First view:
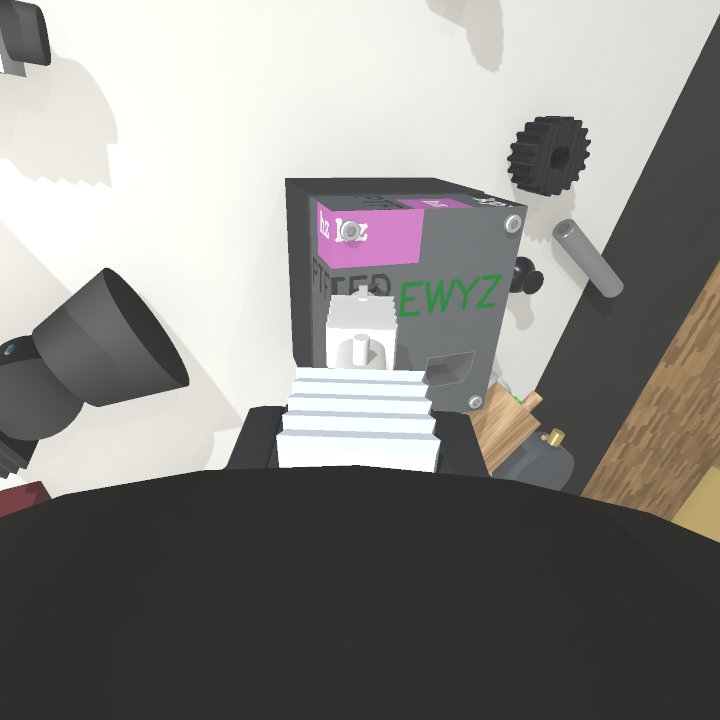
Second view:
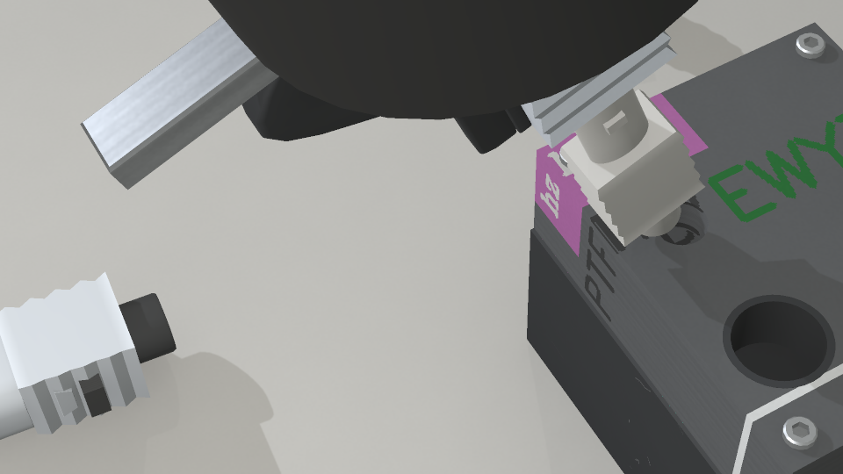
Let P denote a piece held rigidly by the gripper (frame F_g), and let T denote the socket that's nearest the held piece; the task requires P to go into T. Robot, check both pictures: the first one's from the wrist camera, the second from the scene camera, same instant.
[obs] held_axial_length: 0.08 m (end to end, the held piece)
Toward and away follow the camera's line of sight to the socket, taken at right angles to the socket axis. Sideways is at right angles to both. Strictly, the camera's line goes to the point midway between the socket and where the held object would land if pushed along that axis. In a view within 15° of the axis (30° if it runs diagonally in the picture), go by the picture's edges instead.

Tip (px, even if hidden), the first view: (362,304)
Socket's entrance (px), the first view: (372,303)
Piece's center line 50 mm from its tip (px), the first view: (359,392)
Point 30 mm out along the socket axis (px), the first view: (410,343)
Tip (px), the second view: (655,214)
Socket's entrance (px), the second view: (680,222)
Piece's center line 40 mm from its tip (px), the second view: (605,112)
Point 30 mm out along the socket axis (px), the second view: (695,121)
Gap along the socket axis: 4.2 mm
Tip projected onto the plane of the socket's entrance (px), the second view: (653,227)
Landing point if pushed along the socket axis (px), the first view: (358,299)
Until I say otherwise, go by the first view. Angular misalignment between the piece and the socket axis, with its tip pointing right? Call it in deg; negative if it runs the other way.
15
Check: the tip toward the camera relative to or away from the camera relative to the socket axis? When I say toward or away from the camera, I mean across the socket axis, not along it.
Toward
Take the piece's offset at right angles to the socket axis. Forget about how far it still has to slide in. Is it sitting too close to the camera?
Yes
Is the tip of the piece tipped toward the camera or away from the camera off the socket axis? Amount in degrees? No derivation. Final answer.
Away, 14 deg
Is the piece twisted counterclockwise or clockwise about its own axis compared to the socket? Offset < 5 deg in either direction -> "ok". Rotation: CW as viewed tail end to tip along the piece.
ok
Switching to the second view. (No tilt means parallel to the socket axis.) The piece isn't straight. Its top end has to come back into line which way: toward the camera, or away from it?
away
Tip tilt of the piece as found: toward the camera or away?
As found, the tip is tilted 14° away from the camera.
